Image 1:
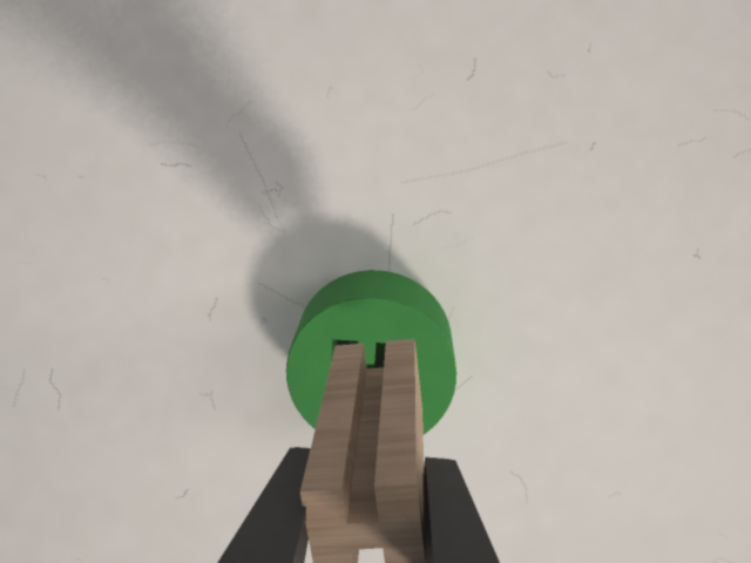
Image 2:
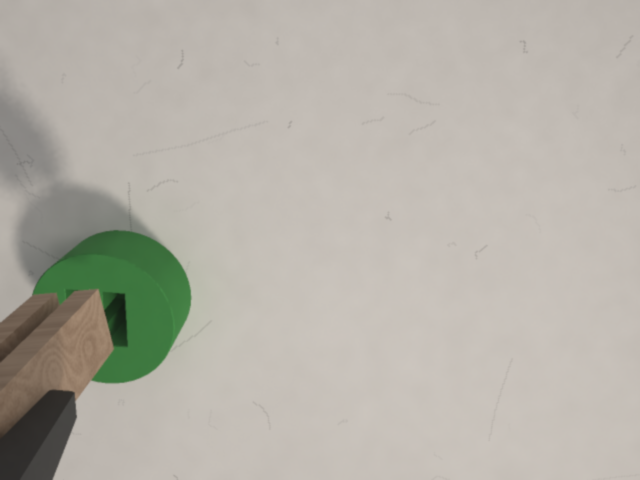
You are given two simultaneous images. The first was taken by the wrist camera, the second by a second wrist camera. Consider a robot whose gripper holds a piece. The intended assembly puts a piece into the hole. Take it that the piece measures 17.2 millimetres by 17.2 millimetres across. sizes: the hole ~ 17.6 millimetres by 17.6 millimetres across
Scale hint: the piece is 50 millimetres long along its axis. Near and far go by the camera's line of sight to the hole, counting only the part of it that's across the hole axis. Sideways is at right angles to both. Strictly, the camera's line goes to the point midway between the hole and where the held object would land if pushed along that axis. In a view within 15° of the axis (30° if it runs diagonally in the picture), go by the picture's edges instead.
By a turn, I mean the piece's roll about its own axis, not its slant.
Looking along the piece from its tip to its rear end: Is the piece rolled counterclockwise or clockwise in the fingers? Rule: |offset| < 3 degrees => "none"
clockwise
